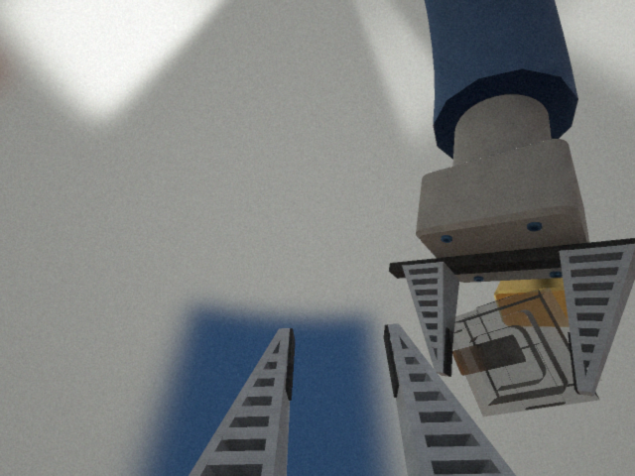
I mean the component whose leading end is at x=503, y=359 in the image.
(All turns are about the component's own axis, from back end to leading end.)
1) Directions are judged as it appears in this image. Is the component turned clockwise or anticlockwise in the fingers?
anticlockwise
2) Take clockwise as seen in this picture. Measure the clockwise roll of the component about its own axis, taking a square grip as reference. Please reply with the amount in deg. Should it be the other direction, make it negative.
-18.8
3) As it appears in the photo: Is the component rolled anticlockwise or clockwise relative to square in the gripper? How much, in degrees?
18.8° anticlockwise
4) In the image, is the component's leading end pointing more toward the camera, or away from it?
toward
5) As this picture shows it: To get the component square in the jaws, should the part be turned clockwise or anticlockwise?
clockwise
